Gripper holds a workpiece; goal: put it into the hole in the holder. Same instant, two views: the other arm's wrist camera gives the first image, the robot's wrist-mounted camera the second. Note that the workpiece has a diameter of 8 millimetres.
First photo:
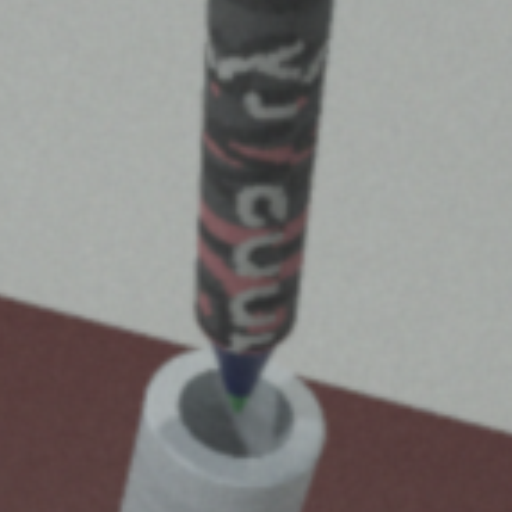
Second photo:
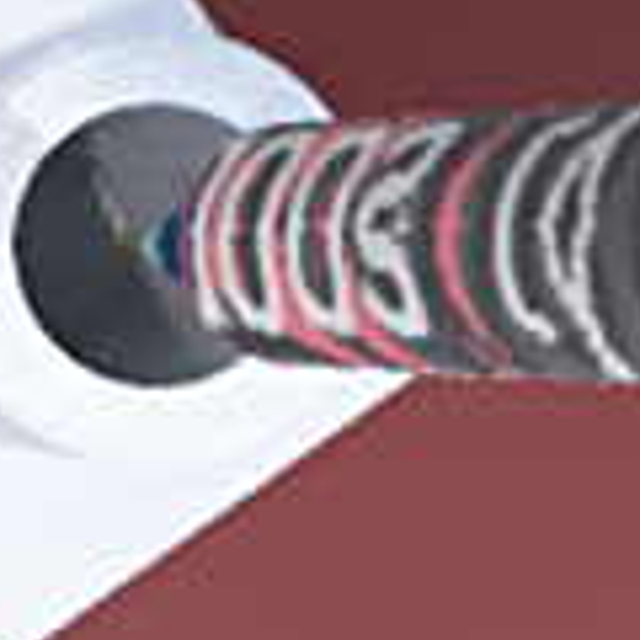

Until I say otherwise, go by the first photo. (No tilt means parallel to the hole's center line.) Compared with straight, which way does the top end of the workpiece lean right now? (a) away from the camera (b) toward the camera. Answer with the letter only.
b
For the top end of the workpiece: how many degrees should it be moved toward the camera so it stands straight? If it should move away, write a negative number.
-9°
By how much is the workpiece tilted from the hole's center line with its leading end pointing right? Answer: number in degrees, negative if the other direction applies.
6
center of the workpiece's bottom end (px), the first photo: (237, 409)
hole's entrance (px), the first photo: (236, 411)
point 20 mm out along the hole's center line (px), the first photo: (284, 237)
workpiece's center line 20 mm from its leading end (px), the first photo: (250, 254)
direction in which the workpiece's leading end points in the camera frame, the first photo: [0.02, 0.71, 0.71]
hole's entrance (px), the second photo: (158, 245)
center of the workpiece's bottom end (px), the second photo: (155, 245)
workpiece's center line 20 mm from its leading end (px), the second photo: (379, 244)
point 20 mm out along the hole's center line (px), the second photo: (267, 236)
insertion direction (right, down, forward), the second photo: [-0.36, 0.01, 0.93]
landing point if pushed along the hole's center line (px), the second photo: (154, 245)
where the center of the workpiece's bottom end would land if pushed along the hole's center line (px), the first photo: (237, 411)
